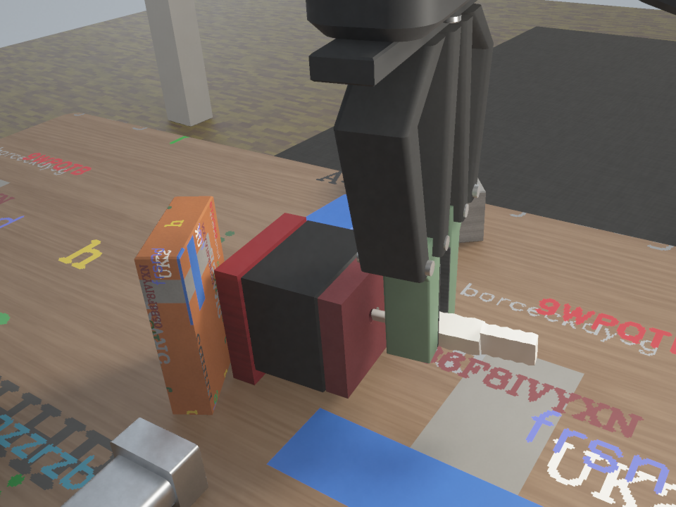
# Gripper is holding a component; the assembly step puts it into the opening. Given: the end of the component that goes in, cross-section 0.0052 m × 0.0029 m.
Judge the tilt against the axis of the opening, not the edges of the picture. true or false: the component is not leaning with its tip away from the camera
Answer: true
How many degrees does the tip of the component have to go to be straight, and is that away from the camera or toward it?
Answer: 4°, away from the camera
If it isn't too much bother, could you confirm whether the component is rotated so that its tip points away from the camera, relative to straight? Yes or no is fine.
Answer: No
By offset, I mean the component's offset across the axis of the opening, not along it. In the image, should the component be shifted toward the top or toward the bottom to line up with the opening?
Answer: Toward the bottom
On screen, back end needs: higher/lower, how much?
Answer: Lower, 2°
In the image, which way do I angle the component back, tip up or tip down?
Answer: Tip up
